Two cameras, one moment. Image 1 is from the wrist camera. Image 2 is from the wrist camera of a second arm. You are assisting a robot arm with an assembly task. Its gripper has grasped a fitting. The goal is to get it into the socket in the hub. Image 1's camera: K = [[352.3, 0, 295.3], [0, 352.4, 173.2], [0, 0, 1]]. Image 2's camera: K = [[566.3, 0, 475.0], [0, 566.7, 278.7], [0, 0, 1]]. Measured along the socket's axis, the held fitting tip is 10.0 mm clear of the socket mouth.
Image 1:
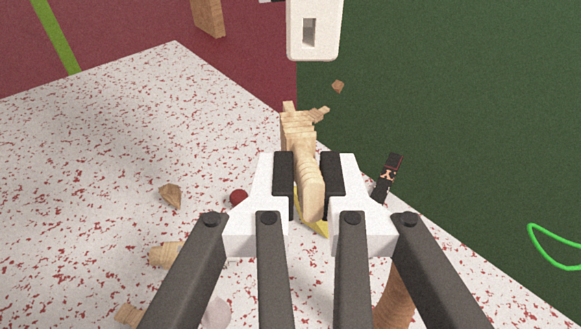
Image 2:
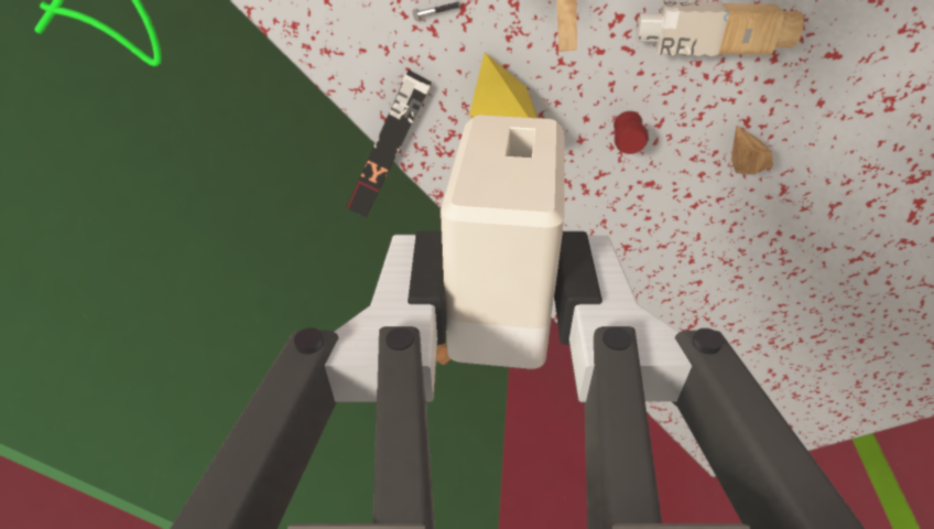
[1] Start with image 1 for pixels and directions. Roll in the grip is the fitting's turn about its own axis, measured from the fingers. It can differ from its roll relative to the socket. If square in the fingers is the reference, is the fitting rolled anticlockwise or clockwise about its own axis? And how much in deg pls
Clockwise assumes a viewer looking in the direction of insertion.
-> Anticlockwise, 1.2°

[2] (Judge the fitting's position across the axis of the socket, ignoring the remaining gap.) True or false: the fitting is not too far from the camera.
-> False

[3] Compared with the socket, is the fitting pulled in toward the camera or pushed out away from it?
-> Pushed out

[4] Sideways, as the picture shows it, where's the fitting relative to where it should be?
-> Too far left

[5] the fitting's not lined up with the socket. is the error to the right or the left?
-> to the left

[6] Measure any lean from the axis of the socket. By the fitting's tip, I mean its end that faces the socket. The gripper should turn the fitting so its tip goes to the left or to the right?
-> So the tip goes to the right.

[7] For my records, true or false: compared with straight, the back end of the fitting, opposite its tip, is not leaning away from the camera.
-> True

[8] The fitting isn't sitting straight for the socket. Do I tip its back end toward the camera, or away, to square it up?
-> Away
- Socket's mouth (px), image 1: (308, 33)
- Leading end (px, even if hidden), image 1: (287, 112)
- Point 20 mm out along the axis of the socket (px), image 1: (310, 59)
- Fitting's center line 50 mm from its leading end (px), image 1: (308, 186)
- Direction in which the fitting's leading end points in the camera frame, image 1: [-0.15, -0.60, 0.79]
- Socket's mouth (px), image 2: (520, 141)
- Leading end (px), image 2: (567, 39)
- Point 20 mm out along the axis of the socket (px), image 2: (527, 35)
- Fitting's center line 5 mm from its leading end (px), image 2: (567, 16)
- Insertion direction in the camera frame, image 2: [0.00, 0.75, 0.66]
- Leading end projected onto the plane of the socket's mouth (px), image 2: (563, 83)
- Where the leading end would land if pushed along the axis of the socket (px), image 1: (287, 98)

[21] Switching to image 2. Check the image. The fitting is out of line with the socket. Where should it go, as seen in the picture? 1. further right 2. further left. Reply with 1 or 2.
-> 2
